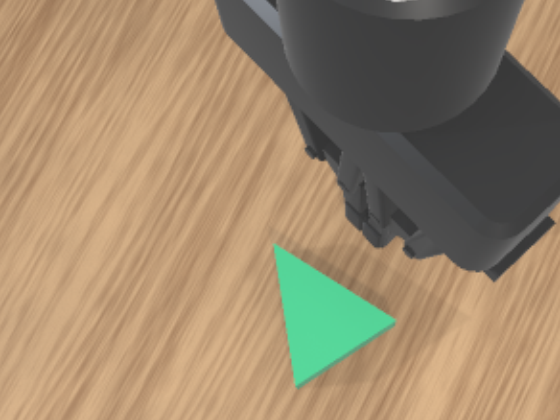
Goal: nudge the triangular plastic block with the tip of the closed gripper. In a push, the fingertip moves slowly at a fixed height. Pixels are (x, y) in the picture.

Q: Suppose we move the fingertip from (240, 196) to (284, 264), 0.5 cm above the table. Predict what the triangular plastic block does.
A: It slides along with almost no turn.

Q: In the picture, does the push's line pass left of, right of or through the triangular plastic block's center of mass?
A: Through it

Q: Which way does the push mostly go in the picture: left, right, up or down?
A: down
